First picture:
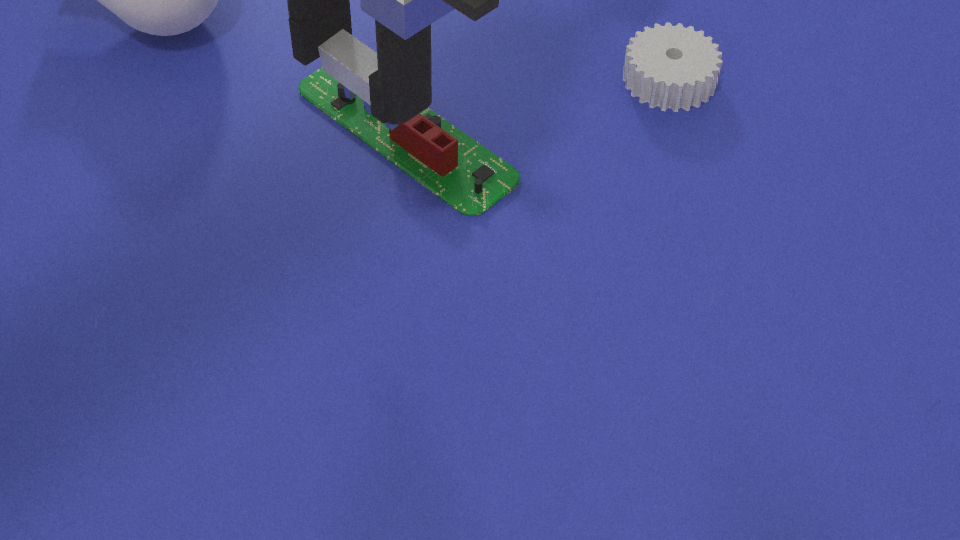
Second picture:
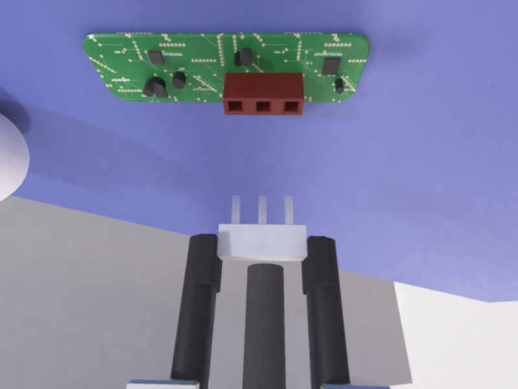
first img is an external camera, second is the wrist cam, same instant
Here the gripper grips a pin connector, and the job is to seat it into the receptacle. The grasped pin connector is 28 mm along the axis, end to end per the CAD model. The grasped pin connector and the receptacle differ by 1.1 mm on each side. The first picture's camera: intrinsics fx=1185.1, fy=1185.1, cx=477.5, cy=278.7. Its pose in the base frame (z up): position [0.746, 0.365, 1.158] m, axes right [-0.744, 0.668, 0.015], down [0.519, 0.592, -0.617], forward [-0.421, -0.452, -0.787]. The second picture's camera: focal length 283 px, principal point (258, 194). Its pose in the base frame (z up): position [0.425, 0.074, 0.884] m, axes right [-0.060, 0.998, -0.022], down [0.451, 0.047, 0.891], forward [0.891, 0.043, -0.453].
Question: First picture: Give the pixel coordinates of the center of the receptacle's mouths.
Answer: (422, 126)
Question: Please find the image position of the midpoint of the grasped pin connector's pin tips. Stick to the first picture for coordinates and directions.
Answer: (371, 110)
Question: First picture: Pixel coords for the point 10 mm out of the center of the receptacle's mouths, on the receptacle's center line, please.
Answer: (422, 109)
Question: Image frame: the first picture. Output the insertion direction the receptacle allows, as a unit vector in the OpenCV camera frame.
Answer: [-0.01, 0.62, 0.79]
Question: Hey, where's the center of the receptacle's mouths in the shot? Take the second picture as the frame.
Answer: (263, 107)
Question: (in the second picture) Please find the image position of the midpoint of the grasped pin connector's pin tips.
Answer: (262, 197)
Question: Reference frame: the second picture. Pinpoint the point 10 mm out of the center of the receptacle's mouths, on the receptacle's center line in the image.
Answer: (262, 126)
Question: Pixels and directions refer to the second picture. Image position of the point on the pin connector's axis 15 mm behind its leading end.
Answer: (262, 228)
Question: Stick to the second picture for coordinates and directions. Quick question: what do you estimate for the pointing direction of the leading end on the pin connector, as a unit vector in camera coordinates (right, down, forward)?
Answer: [0.01, -0.93, 0.36]
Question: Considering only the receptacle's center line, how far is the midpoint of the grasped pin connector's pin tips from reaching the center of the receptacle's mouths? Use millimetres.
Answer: 28.3 mm
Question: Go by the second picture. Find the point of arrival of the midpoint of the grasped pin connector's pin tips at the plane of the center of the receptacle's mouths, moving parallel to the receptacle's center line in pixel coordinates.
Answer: (263, 147)
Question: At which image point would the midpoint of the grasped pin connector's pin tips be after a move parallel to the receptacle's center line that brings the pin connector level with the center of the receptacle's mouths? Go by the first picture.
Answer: (375, 159)
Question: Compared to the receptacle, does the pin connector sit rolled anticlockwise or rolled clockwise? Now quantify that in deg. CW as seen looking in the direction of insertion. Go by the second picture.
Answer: Clockwise, 1°
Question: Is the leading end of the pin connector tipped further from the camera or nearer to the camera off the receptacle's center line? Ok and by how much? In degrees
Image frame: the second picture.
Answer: Nearer, 6°
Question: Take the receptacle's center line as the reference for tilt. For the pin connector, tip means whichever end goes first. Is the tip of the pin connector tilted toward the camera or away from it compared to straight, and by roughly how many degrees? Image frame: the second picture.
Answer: Toward the camera, 6°
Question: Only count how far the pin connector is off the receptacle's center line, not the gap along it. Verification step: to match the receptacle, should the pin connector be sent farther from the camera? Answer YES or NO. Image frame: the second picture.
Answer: NO
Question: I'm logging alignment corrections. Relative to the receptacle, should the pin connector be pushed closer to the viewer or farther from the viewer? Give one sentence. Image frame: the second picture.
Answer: It should be pushed closer to the viewer.
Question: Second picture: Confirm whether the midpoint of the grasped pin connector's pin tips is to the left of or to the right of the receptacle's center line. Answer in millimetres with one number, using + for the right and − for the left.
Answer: 0.5
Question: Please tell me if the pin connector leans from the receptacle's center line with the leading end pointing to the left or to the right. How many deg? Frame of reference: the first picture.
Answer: Right, 4°
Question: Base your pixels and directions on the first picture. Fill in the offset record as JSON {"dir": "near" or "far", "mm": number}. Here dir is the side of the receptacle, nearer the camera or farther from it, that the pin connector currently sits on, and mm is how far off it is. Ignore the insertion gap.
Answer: {"dir": "near", "mm": 18.6}
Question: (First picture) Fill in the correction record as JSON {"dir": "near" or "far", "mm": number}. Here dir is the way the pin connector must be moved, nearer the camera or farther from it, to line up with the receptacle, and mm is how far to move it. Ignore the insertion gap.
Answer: {"dir": "far", "mm": 18.6}
